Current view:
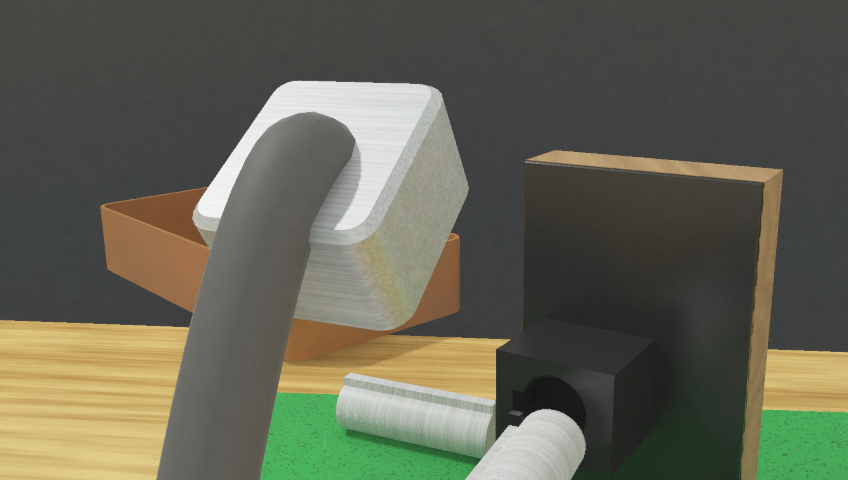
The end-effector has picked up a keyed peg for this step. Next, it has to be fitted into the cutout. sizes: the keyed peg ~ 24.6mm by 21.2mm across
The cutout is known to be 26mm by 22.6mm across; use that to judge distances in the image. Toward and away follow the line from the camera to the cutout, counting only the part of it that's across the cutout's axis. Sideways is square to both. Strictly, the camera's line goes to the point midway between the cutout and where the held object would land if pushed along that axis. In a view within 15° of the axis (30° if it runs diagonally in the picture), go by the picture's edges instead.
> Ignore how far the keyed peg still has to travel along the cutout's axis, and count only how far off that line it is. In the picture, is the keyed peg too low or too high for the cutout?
It's too low in the picture.

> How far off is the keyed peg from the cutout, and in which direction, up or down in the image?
6.8 mm down

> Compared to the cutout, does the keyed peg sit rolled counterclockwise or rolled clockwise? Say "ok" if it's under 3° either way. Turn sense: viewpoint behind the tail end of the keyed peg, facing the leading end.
ok

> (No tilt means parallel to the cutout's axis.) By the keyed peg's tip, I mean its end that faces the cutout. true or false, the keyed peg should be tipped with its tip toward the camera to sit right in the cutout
true

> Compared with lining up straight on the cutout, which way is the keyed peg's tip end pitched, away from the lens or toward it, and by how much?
Away from the lens, 6°

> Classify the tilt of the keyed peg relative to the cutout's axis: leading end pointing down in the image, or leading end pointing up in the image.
Up
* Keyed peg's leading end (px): [551, 441]
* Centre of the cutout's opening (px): [551, 411]
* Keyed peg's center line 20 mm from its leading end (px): [531, 471]
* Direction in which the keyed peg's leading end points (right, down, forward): [0.42, -0.24, 0.88]
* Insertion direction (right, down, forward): [0.55, -0.23, 0.80]
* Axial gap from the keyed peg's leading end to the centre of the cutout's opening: 9.6 mm
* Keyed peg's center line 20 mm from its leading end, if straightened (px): [521, 469]
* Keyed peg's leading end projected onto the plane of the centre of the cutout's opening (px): [565, 429]
